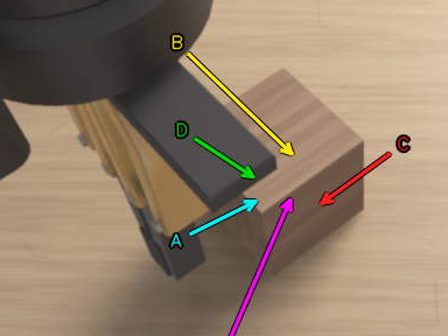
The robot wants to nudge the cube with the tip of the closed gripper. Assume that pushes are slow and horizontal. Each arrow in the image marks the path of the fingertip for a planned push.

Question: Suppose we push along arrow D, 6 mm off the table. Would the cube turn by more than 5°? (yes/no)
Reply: no

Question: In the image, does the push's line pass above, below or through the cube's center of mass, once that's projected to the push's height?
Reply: Through it

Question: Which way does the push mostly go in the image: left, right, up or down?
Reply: right
